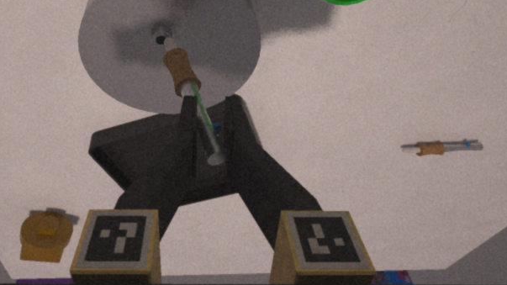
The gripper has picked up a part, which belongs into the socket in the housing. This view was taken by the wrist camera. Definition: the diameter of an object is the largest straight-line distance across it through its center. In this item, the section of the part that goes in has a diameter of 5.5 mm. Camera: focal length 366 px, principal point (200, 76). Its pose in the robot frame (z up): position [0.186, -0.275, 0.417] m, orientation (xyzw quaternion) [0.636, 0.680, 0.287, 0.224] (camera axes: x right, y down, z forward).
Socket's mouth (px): (161, 40)
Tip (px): (167, 39)
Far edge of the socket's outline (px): (161, 44)
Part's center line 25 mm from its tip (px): (180, 69)
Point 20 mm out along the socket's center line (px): (160, 65)
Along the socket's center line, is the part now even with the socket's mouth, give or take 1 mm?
Yes
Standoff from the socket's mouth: 0.5 mm
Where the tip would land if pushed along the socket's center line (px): (167, 39)
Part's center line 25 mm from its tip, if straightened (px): (167, 71)
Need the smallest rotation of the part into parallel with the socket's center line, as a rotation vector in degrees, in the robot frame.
[14, 1, 0]
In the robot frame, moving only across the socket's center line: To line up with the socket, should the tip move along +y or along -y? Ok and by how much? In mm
3.4 mm -y
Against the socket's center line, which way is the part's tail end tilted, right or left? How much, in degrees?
14° right
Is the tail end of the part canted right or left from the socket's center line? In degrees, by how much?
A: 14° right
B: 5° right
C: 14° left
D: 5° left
A
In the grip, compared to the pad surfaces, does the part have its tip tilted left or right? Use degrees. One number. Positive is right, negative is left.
-18
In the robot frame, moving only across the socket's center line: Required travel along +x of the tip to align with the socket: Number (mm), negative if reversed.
1.0
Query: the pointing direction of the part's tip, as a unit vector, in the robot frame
[0.02, -0.25, -0.97]
